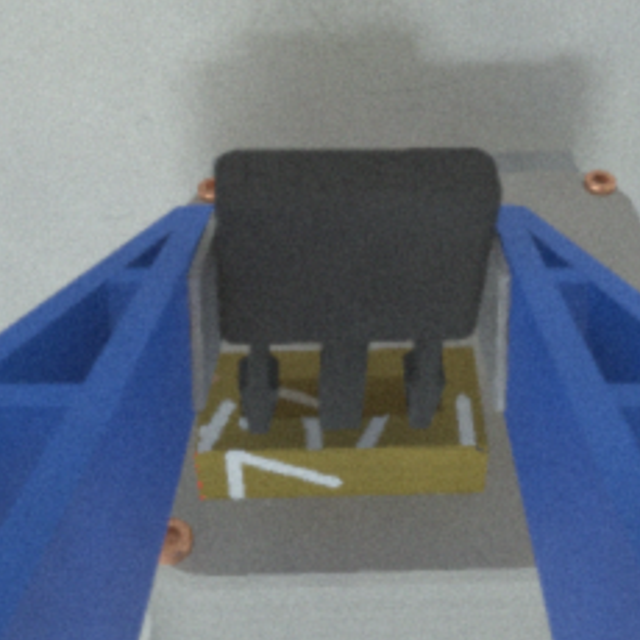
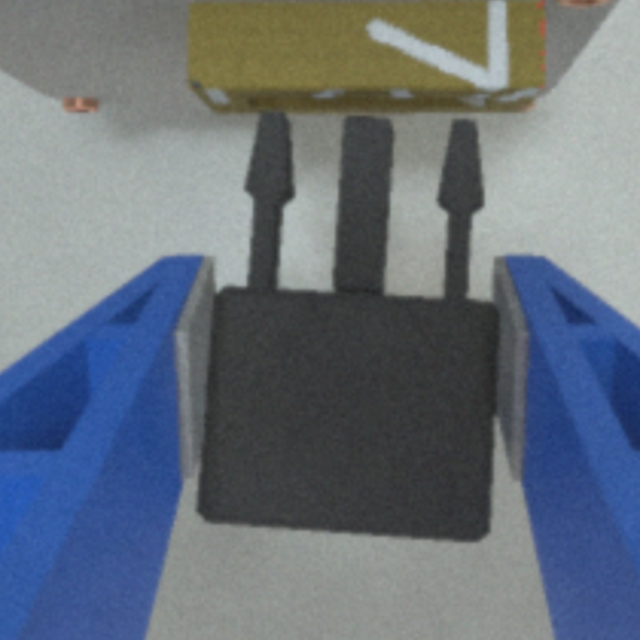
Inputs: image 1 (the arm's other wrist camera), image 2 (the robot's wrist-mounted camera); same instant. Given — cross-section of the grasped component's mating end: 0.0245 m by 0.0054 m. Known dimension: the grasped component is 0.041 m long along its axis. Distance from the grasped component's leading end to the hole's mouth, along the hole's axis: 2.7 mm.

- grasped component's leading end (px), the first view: (338, 412)
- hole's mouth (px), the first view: (340, 396)
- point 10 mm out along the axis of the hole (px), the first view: (339, 342)
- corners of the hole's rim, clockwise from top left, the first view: (241, 378), (439, 374), (443, 415), (238, 419)
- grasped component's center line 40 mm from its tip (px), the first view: (358, 176)
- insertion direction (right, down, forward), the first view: [0.00, 0.80, 0.60]
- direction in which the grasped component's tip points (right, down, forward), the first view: [-0.06, 0.75, 0.66]
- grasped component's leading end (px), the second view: (369, 121)
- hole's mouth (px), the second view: (368, 102)
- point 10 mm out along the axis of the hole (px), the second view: (368, 195)
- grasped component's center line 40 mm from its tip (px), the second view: (343, 519)
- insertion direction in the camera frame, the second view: [0.00, -1.00, 0.09]
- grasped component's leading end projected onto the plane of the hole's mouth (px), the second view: (369, 95)
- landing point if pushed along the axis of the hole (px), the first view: (339, 427)

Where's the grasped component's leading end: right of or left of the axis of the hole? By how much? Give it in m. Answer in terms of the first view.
left, 0.0003 m

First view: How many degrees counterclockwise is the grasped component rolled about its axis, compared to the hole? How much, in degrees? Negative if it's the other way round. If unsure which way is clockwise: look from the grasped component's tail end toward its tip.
3.2

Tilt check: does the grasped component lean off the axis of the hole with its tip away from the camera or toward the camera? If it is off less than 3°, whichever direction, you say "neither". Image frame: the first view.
away

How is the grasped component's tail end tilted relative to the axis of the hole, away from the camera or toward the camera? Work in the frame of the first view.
toward

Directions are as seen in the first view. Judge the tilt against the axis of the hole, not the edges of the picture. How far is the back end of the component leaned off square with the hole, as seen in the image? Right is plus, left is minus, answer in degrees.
3.5°

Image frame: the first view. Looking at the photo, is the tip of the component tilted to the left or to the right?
To the left.

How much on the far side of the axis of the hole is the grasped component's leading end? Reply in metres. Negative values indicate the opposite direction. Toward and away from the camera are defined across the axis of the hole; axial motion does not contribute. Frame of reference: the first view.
-0.0049

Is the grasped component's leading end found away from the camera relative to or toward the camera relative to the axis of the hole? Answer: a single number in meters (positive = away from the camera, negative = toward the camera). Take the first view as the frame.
-0.0049

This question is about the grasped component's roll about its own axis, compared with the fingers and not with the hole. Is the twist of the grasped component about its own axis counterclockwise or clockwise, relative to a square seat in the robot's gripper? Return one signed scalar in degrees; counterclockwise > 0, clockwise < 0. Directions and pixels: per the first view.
4.6
